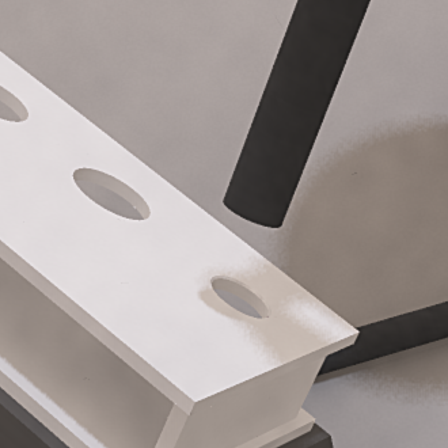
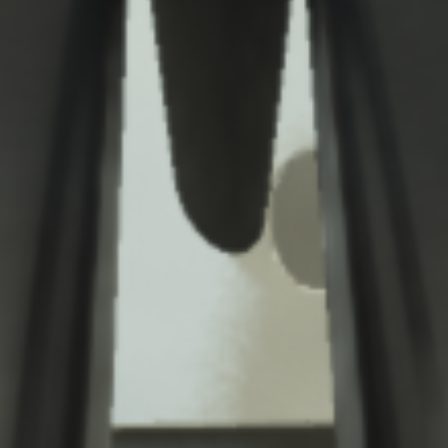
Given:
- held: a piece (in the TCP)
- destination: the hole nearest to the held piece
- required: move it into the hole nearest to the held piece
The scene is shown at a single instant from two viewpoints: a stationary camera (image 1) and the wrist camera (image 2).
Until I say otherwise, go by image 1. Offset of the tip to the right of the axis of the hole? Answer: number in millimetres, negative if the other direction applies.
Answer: -4
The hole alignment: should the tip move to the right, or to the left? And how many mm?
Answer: right, 4 mm
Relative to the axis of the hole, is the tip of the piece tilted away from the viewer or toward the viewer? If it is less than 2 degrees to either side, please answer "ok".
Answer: ok
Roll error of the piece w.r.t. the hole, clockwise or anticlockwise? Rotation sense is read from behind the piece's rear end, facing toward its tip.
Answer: anticlockwise
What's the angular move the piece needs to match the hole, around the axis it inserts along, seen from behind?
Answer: 20.6 degrees clockwise
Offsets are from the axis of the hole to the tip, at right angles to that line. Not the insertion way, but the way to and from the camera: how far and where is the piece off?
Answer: 7 mm too close to the camera
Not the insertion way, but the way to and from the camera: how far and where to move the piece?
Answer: 7 mm farther from the camera
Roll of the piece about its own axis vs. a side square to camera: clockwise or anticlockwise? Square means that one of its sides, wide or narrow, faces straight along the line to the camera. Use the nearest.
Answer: clockwise
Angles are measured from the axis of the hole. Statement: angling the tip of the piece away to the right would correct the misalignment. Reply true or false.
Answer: false
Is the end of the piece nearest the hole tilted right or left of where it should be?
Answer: right
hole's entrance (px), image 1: (241,296)
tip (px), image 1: (252,212)
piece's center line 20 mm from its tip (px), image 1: (295,101)
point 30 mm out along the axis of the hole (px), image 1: (308,145)
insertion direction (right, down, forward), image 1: [-0.43, 0.79, 0.43]
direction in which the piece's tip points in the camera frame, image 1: [-0.39, 0.82, 0.42]
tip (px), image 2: (219,188)
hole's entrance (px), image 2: (317,218)
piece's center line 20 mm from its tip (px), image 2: (218,127)
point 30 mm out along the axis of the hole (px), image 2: (337,161)
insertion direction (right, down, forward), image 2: [0.00, 0.29, 0.96]
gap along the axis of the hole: 19 mm
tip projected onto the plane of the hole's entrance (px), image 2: (220,220)
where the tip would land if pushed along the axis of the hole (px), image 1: (210,307)
